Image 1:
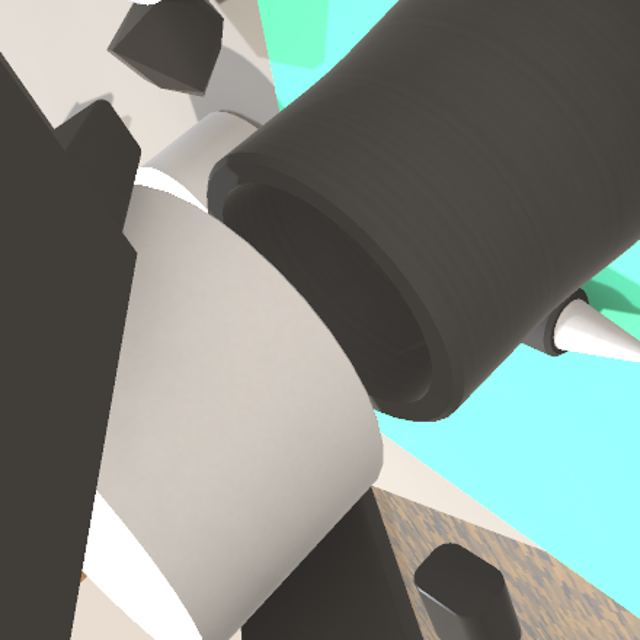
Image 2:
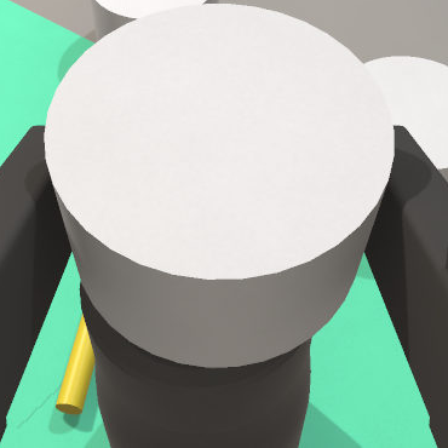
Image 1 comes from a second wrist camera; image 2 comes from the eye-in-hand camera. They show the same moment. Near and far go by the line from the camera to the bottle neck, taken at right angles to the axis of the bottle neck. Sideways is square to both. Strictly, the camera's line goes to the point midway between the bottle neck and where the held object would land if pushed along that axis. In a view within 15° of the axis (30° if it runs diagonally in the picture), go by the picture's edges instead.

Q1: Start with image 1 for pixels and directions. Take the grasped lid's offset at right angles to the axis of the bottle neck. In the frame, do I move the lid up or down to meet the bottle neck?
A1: down
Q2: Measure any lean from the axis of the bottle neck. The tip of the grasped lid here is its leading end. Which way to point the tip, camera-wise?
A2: Toward the camera.
